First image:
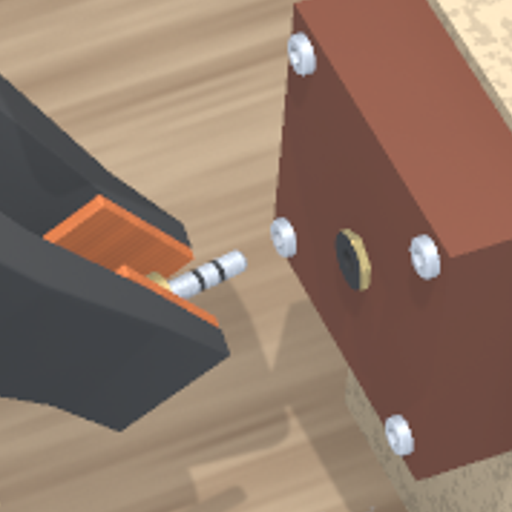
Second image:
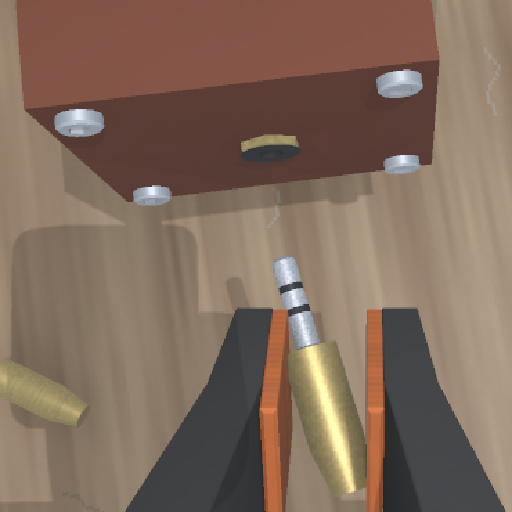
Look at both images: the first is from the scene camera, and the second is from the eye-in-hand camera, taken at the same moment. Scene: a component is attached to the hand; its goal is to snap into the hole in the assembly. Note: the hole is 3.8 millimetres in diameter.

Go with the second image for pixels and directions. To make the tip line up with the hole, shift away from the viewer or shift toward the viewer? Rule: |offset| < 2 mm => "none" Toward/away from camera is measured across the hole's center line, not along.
away
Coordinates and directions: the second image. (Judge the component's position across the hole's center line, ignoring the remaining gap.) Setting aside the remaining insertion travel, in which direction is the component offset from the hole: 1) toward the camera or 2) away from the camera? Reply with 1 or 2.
1
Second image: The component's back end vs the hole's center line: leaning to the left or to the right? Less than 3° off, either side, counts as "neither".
right
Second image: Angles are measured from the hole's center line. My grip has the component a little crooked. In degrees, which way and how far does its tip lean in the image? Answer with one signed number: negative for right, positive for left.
10°
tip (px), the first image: (242, 259)
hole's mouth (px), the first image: (348, 261)
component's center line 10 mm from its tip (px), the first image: (186, 285)
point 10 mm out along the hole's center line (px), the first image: (289, 279)
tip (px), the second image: (282, 258)
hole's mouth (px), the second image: (271, 153)
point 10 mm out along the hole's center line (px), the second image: (278, 215)
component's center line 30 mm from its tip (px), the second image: (341, 457)
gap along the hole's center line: 19 mm
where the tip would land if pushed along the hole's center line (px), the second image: (268, 135)
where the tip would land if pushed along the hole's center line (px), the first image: (355, 225)
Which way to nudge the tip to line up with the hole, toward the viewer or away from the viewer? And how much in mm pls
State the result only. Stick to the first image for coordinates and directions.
away, 8 mm
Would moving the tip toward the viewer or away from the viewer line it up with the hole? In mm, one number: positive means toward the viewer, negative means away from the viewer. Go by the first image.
-8
